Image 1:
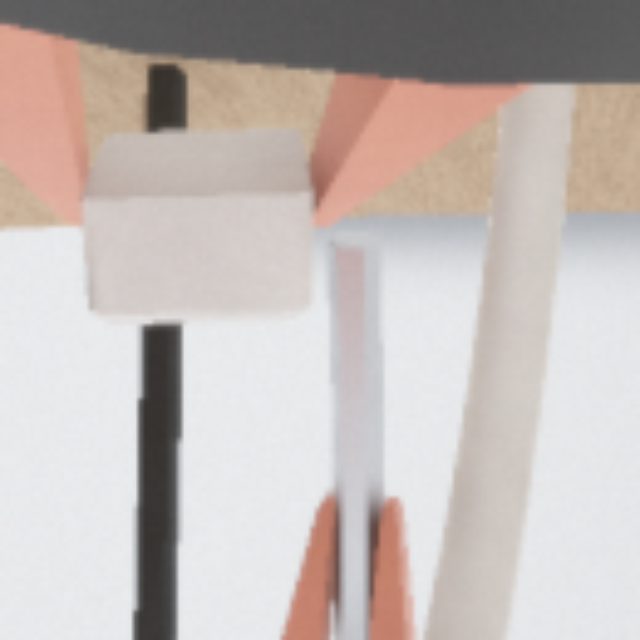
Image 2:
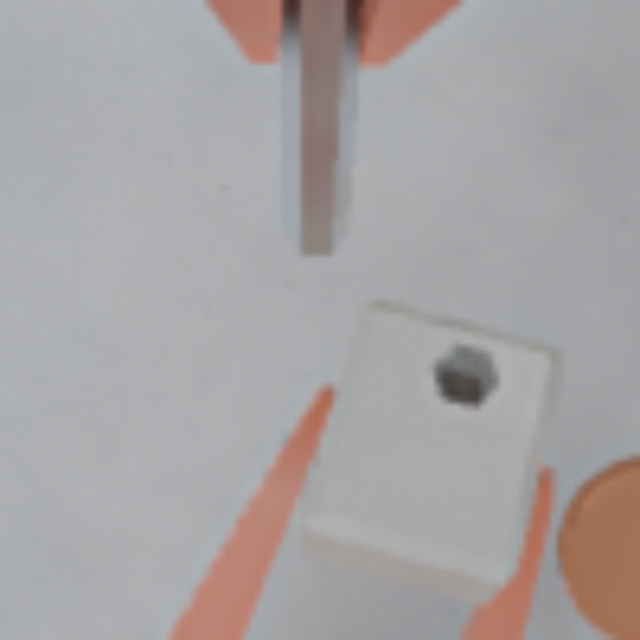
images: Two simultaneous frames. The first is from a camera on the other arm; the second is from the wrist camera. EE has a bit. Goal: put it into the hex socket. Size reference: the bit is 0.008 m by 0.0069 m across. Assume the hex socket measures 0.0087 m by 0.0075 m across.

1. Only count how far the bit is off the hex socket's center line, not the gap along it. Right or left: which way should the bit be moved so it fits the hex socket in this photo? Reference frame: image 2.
right
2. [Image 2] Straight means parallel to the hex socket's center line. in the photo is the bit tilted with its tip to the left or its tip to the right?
right
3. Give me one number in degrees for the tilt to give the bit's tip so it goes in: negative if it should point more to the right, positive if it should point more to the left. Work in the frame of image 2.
+2°
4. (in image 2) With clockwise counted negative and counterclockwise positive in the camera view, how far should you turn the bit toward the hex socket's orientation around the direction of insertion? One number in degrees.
-15°
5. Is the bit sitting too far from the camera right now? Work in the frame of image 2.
Yes
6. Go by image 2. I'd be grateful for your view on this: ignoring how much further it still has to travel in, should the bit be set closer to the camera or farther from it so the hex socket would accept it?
closer
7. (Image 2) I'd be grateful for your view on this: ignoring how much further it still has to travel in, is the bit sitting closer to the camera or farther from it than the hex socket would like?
farther
